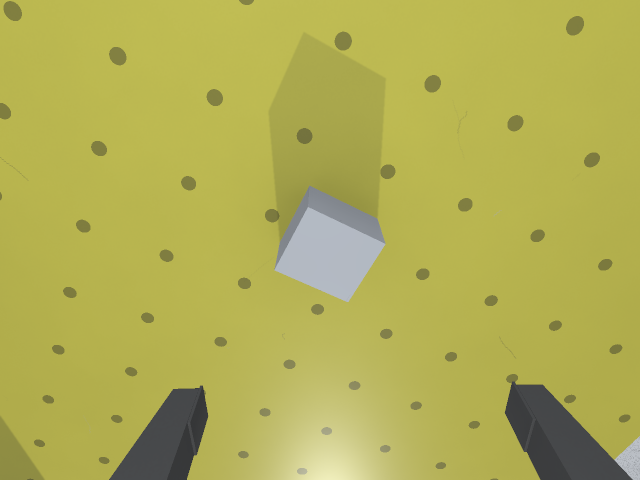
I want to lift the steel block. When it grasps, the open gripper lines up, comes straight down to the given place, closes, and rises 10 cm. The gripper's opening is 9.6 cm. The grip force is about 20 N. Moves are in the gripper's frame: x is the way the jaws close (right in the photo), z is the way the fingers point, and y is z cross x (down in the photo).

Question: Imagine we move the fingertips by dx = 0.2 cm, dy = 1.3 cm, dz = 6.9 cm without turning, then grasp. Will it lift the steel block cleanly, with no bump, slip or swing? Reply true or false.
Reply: false

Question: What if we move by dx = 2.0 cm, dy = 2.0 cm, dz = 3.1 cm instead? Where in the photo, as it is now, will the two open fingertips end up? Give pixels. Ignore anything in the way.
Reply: [279, 377] and [517, 374]

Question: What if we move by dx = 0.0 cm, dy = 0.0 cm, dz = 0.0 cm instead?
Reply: [206, 399] and [507, 396]
